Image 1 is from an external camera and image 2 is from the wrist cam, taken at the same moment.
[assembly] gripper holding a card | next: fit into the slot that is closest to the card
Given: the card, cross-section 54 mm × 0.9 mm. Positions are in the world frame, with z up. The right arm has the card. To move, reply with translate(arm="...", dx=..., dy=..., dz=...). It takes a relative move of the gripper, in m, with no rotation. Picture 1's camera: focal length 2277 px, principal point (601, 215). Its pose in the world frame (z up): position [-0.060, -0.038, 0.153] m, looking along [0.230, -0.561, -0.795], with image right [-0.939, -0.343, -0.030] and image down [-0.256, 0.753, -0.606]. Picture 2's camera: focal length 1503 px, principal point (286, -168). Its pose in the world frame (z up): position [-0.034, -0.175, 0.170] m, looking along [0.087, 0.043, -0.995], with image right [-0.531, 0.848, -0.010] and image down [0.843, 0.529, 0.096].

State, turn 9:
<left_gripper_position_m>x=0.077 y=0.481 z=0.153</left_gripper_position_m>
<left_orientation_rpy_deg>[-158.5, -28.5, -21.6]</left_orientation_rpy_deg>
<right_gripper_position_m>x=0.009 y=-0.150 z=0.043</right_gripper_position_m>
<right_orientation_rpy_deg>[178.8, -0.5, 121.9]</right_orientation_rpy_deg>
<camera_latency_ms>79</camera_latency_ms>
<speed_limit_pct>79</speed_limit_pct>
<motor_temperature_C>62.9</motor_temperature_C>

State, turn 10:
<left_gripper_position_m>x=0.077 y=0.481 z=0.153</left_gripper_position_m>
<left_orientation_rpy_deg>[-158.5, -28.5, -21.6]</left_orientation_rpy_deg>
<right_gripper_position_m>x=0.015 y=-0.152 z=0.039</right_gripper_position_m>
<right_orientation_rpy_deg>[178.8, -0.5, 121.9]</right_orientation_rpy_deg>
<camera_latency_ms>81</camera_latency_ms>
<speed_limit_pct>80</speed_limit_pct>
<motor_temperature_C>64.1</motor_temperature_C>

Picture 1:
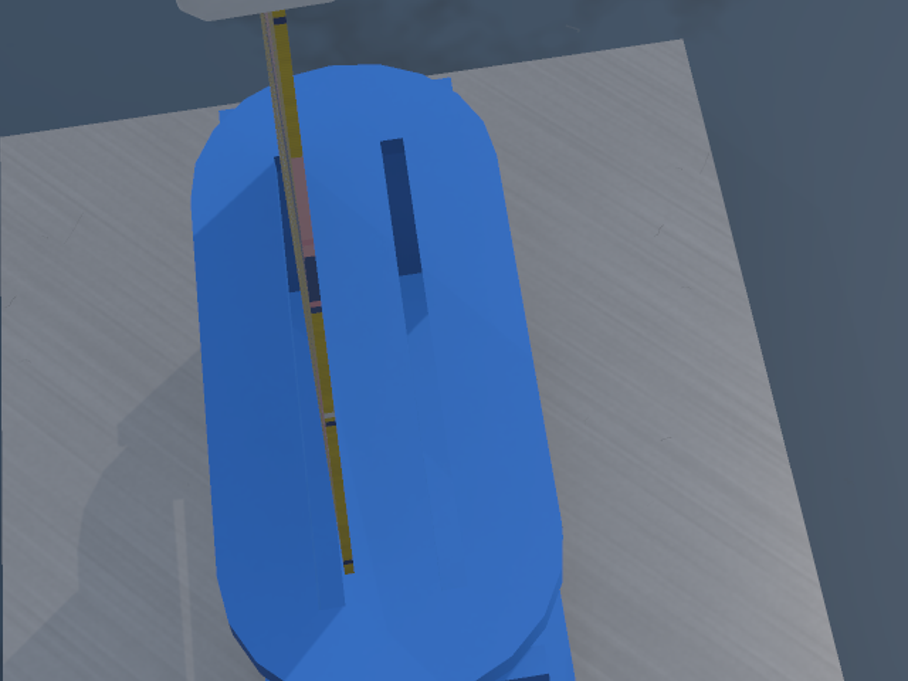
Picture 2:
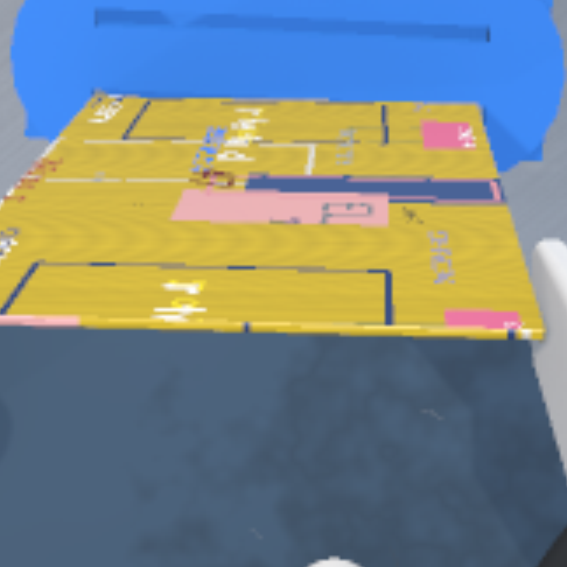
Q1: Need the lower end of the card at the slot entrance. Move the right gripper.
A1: translate(arm="right", dx=0.001, dy=0.001, dz=-0.002)
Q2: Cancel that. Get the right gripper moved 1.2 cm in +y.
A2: translate(arm="right", dx=0.000, dy=0.012, dz=0.000)
